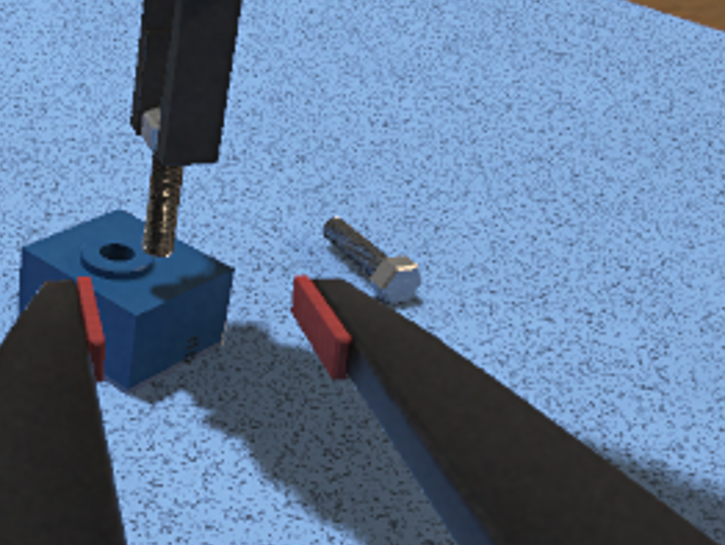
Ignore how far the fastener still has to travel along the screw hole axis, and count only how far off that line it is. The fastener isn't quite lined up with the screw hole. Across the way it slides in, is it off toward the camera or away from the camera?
toward
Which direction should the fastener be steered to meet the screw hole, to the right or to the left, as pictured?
It should be steered to the left.
